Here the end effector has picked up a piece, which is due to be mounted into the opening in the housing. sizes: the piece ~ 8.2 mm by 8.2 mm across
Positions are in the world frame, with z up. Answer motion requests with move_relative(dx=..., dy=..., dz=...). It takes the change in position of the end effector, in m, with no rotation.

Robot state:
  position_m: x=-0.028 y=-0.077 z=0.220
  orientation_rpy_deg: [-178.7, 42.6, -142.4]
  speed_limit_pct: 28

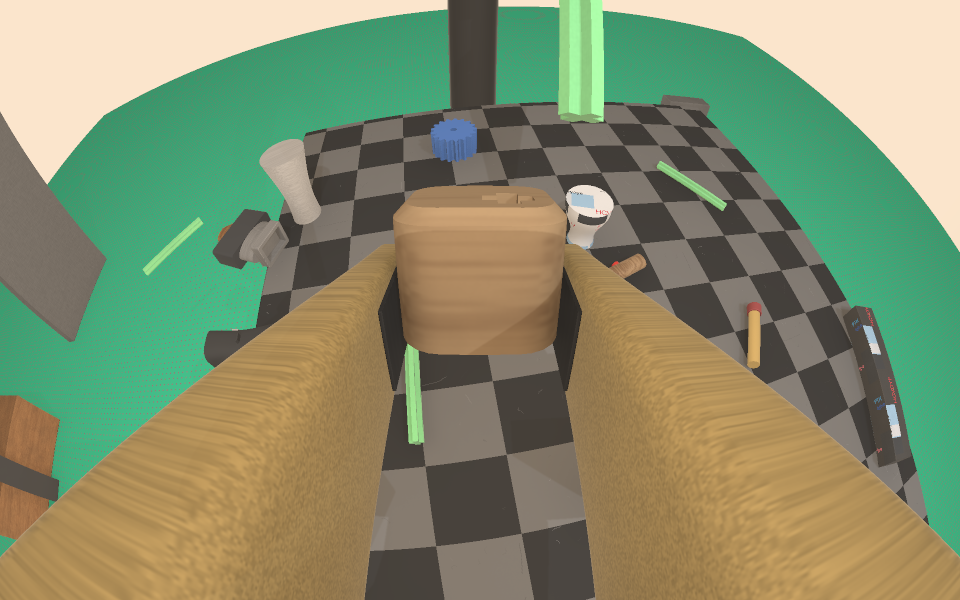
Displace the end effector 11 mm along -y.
move_relative(dx=0.000, dy=-0.011, dz=0.000)
